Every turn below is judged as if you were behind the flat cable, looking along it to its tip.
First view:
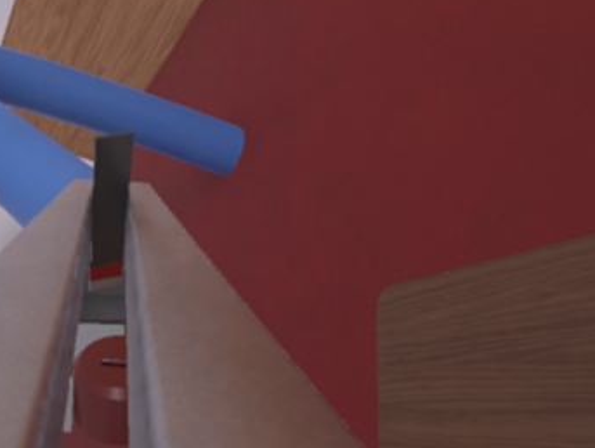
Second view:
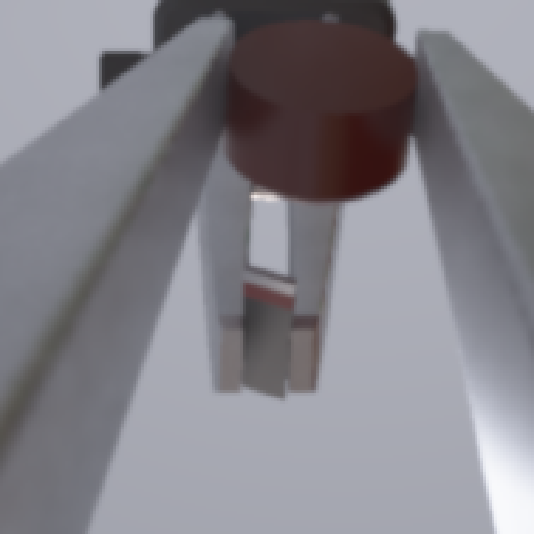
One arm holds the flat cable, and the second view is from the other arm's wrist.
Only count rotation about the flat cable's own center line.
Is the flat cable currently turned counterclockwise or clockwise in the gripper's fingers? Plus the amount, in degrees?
counterclockwise, 17°
